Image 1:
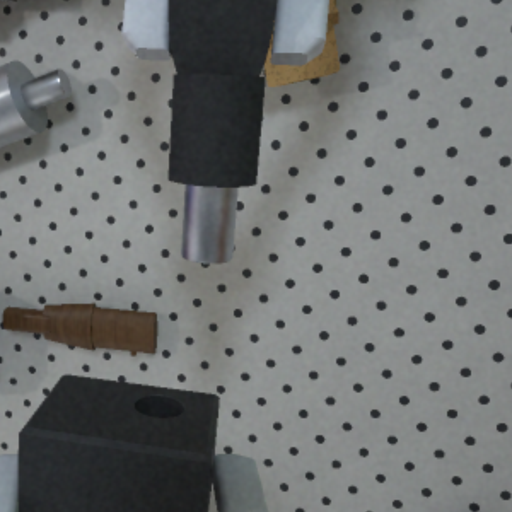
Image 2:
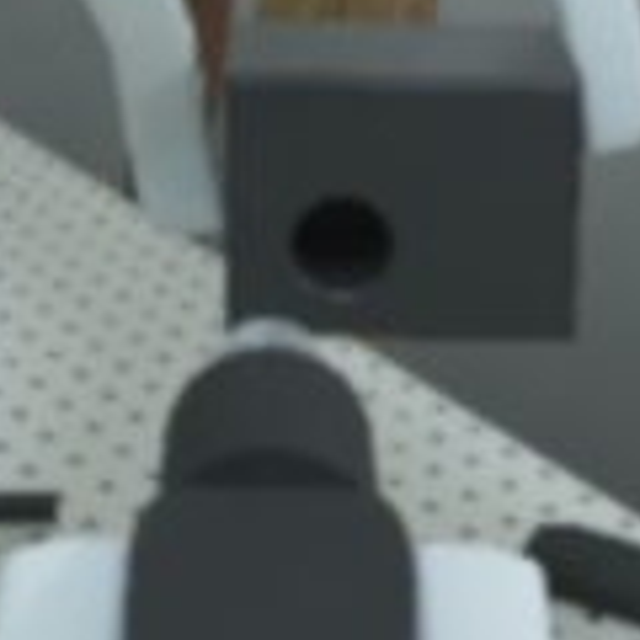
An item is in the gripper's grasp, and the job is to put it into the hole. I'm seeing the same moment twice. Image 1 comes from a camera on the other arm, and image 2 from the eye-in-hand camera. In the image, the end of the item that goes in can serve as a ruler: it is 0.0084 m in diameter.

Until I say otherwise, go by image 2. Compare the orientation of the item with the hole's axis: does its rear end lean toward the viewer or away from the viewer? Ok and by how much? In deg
1.4 degrees toward

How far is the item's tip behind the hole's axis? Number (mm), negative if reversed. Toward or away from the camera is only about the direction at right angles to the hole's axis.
-0.4

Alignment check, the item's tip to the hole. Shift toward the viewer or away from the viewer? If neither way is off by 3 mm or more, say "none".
none

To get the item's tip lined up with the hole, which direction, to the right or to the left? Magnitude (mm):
6.1 mm right

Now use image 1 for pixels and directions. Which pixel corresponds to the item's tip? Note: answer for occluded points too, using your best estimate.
(206, 257)

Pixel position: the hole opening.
(159, 405)

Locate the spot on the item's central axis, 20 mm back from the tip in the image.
(215, 133)

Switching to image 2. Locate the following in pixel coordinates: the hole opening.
(341, 246)

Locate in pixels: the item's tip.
(267, 373)

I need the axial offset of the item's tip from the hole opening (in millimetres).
27.2

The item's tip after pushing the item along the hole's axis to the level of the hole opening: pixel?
(270, 244)

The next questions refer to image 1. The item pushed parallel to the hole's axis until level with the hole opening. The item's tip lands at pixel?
(194, 410)
